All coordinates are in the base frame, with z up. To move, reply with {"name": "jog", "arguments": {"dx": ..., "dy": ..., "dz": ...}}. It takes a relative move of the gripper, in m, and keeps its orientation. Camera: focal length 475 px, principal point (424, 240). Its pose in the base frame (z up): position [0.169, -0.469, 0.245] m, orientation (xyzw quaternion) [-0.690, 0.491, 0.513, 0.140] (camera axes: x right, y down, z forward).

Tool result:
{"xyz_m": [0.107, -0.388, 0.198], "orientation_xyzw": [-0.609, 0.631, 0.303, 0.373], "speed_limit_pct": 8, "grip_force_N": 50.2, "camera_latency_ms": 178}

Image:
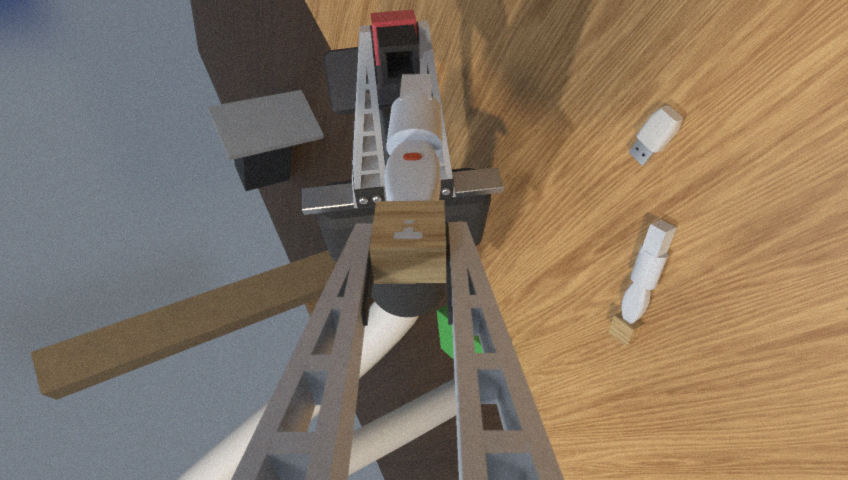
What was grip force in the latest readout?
50.2 N
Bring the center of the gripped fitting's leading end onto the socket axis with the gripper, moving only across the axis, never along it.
{"name": "jog", "arguments": {"dx": 0.000, "dy": 0.002, "dz": 0.004}}
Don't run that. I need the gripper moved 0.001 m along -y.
{"name": "jog", "arguments": {"dx": 0.000, "dy": -0.001, "dz": 0.000}}
